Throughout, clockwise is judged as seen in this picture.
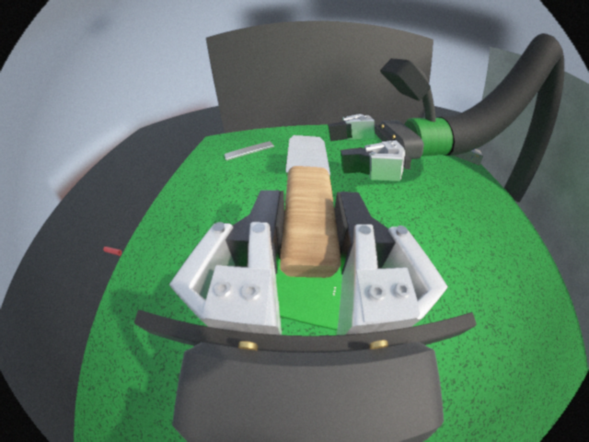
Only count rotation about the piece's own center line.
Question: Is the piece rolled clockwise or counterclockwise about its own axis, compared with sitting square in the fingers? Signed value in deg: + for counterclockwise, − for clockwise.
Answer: -3
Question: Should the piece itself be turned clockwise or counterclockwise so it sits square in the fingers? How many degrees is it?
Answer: 3° counterclockwise
